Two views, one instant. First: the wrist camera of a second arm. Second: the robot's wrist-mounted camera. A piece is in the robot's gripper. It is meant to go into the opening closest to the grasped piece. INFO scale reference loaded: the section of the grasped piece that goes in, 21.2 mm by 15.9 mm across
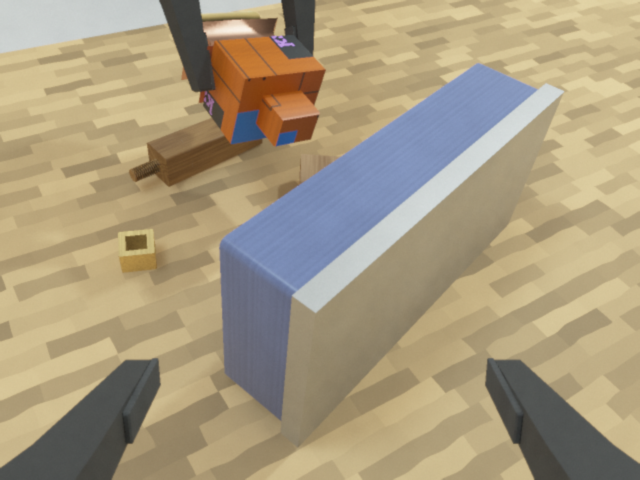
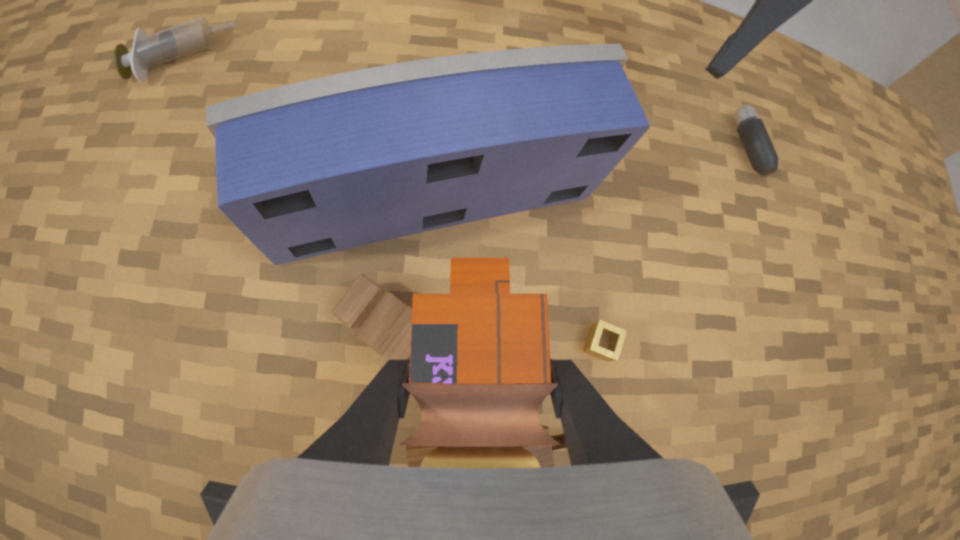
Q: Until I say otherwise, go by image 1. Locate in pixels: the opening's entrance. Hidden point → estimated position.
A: [367, 162]
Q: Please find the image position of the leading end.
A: [297, 130]
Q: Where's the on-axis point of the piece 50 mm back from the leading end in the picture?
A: [245, 67]
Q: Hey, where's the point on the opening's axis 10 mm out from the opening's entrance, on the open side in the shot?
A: [349, 151]
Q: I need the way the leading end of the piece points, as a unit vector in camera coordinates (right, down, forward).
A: [0.54, 0.71, -0.46]
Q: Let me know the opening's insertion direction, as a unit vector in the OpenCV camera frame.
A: [0.76, 0.50, -0.40]
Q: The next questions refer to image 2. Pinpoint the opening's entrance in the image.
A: [454, 169]
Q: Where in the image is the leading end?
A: [480, 265]
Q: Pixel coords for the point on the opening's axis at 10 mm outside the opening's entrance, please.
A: [460, 191]
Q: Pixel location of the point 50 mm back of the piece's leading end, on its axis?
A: [480, 399]
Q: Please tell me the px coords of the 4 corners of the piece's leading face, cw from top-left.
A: [452, 257], [507, 257], [505, 272], [454, 272]
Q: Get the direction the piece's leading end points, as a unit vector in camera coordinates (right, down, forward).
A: [0.00, -0.93, 0.38]
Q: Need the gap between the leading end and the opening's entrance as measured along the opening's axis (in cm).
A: 3.94 cm
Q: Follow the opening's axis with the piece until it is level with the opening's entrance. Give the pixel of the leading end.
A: [454, 173]
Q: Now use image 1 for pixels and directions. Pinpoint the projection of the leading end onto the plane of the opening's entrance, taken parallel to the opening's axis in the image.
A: [365, 169]
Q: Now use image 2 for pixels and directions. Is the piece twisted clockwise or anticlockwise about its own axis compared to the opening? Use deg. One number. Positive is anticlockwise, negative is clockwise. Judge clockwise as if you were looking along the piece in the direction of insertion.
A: 7
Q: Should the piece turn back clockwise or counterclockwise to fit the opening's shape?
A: clockwise
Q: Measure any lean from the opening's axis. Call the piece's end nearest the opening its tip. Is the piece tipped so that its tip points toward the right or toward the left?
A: Its tip points toward the right.
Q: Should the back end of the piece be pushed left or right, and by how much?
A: Right, 14°
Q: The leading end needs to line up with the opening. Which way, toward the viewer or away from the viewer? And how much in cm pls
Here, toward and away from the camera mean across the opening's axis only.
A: toward, 0.38 cm
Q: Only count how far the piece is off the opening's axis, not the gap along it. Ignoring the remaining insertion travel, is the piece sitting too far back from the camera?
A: Yes.
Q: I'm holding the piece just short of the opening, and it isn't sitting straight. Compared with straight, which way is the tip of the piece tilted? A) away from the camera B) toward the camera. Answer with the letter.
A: A
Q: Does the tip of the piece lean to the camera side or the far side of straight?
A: It leans to the far side, by 11°.
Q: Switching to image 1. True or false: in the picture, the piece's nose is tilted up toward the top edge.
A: False
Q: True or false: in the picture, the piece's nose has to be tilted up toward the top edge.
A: True
